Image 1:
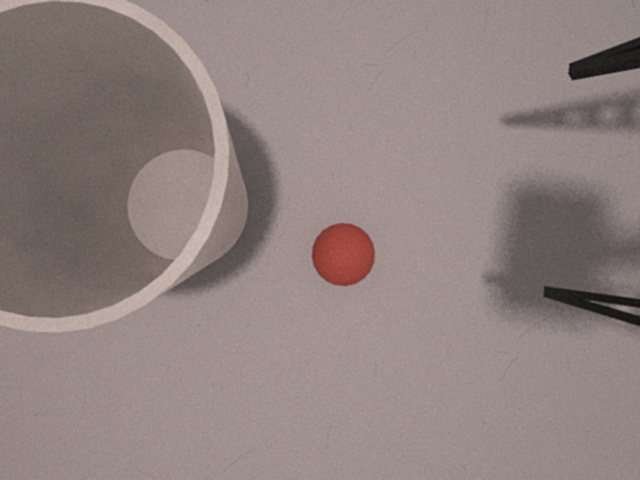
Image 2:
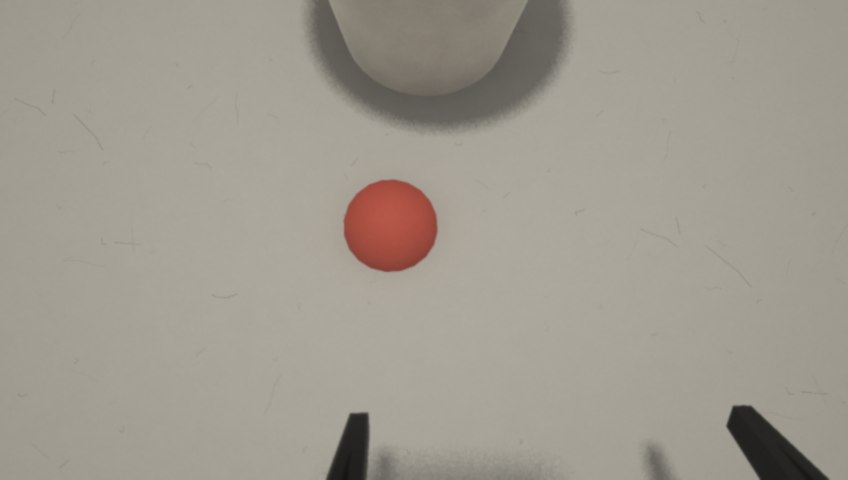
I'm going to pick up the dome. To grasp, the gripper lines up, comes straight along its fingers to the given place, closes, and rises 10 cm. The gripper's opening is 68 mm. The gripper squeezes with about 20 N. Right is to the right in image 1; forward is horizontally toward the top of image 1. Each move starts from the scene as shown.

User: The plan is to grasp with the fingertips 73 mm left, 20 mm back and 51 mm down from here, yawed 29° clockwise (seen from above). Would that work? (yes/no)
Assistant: no

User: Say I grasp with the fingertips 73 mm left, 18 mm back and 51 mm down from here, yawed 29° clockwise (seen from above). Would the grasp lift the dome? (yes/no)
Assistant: no
